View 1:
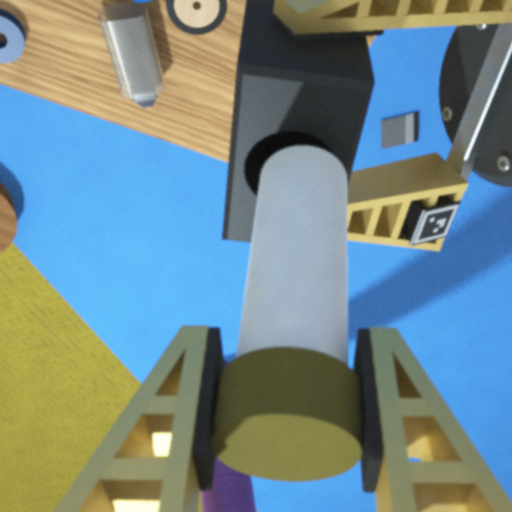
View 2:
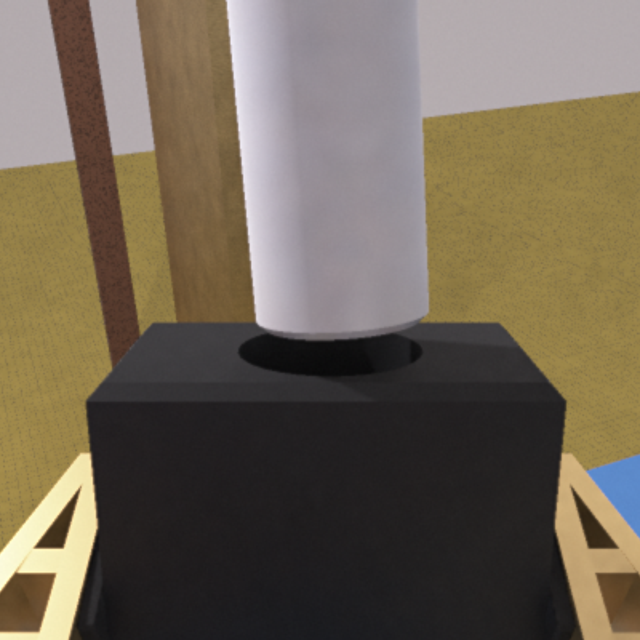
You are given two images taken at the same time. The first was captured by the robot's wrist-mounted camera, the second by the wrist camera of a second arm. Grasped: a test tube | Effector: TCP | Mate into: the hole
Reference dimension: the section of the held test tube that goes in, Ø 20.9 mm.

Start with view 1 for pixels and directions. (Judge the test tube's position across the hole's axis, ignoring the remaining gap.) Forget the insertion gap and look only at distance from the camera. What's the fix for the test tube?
Move it away from the camera.
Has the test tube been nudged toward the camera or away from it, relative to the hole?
Toward it
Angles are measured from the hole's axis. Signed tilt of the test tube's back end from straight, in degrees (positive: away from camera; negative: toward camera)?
+4°
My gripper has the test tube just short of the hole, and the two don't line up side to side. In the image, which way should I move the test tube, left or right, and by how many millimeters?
Left, 3.3 mm
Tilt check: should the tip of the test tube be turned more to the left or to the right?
left
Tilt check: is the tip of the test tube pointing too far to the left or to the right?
right
